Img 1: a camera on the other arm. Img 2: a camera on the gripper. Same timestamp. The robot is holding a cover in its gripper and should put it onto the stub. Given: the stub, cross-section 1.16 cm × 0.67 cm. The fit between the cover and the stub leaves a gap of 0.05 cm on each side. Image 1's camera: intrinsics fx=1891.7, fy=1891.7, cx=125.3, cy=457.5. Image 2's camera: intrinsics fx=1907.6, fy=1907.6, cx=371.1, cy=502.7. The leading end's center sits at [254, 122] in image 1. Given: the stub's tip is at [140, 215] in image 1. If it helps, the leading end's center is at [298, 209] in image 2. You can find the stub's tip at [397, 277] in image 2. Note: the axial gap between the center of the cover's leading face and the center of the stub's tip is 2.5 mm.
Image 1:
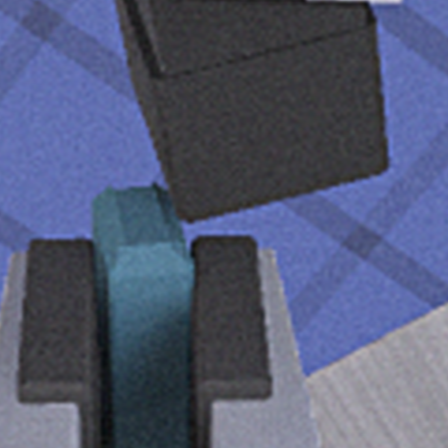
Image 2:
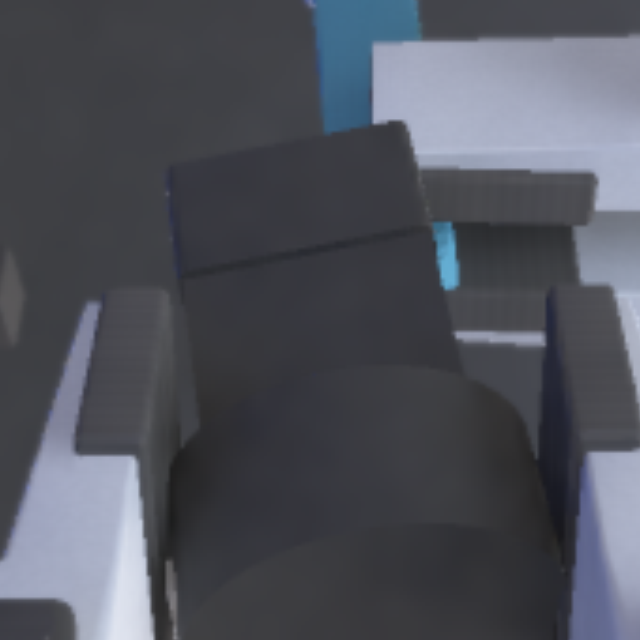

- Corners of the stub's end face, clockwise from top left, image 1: [101, 184], [161, 179], [181, 246], [119, 252]
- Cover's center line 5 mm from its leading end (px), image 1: [246, 71]
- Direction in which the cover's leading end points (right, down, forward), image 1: [0.17, 0.69, 0.71]
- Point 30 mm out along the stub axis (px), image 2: [423, 484]
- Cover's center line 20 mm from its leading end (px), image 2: [328, 370]
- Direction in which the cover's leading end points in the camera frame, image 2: [-0.15, -0.78, 0.61]
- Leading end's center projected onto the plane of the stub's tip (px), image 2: [297, 194]
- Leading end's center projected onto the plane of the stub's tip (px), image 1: [253, 149]
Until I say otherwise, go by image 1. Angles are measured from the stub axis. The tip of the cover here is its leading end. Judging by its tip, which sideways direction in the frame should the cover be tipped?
Left
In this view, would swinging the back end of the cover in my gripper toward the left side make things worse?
Yes
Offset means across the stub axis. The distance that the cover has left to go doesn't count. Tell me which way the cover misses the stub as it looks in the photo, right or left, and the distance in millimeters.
Right, 9.0 millimeters
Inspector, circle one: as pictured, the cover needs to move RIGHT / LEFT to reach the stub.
Left
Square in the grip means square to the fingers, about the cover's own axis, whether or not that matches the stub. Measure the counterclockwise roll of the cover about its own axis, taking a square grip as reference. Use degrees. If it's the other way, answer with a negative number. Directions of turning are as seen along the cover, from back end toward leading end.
7
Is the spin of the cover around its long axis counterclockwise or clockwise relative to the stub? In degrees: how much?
2 degrees counterclockwise
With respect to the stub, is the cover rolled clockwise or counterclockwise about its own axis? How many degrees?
2 degrees counterclockwise
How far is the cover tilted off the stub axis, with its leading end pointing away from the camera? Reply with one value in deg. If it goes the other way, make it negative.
6
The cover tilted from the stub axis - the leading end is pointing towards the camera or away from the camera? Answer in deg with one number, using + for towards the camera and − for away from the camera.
-6
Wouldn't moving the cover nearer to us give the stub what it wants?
Yes
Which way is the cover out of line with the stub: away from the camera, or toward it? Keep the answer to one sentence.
It is out of line away from the camera.
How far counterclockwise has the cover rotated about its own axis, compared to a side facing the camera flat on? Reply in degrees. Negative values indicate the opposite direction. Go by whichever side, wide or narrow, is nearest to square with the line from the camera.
8
